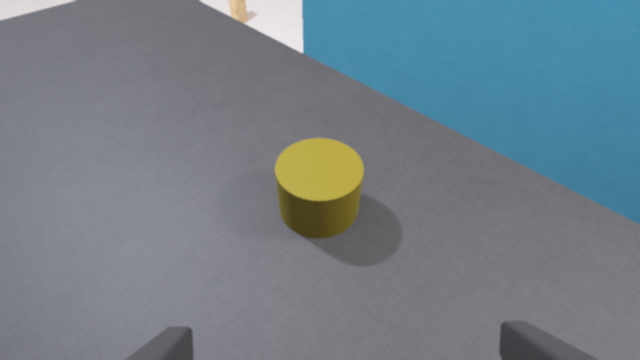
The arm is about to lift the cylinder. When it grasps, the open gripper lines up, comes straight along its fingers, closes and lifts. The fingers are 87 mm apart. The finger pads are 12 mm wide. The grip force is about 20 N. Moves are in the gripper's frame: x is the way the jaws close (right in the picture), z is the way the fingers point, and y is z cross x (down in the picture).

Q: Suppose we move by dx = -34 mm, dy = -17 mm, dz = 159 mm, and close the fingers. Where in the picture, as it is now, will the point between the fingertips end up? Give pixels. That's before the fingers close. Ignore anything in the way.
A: [277, 194]

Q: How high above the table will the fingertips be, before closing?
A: 28 mm

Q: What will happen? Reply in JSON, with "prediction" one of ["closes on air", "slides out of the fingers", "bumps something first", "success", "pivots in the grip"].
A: {"prediction": "bumps something first"}

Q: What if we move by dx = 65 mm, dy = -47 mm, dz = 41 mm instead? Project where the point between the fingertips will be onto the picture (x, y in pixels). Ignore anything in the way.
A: [506, 163]

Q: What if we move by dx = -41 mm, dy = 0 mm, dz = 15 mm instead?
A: [215, 318]

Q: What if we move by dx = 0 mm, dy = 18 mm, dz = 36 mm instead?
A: [338, 332]

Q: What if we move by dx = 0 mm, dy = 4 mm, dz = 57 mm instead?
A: [334, 278]

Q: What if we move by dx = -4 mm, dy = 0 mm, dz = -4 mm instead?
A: [336, 348]

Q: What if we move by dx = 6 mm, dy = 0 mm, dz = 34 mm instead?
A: [354, 290]
